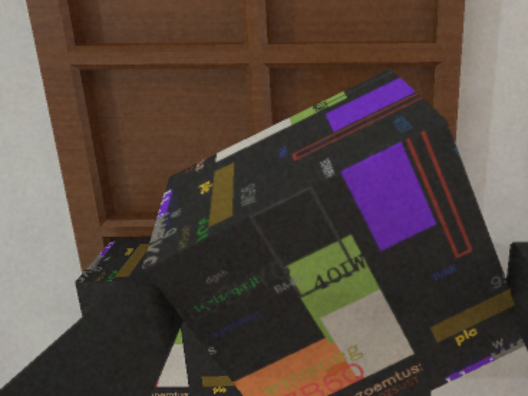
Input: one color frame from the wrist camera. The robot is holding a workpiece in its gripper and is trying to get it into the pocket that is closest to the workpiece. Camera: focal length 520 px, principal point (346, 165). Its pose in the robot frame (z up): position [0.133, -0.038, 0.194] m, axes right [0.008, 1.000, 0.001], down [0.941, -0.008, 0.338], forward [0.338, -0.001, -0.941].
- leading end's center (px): (330, 215)
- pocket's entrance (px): (352, 148)
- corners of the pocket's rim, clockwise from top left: (268, 69), (436, 67), (428, 219), (277, 221)
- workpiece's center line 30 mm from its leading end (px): (352, 287)
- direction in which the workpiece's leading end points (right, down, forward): [-0.18, -0.40, 0.90]
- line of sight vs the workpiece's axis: 31°
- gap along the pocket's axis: 60.1 mm
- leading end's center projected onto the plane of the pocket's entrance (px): (334, 145)
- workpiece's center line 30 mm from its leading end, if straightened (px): (325, 279)
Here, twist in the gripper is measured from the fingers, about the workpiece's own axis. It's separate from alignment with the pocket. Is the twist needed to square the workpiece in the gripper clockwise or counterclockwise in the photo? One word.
clockwise
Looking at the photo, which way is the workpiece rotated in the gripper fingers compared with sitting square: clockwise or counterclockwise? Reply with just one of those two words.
counterclockwise
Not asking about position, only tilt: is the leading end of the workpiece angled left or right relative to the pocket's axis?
left
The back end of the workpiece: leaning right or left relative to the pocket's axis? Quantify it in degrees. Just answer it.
right, 10°
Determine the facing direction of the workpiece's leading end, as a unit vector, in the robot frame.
[-0.07, -0.18, -0.98]
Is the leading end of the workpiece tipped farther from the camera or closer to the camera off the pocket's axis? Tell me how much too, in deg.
closer, 4°
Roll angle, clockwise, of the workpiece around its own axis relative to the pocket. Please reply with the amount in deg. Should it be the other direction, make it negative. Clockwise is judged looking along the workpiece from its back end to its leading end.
-24
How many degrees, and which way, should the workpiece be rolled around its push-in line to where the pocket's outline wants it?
24° clockwise.
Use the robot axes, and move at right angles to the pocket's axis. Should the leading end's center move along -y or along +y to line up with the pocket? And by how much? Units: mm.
+y, 6.5 mm
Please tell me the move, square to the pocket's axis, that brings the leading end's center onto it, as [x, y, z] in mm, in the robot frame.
[1.3, 6.5, 0.0]
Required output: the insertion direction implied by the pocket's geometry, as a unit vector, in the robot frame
[0.00, 0.00, -1.00]
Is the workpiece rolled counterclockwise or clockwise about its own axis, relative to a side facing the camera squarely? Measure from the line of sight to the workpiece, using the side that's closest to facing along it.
counterclockwise
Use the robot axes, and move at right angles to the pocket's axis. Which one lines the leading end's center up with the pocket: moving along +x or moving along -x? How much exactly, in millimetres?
+x, 1.3 mm
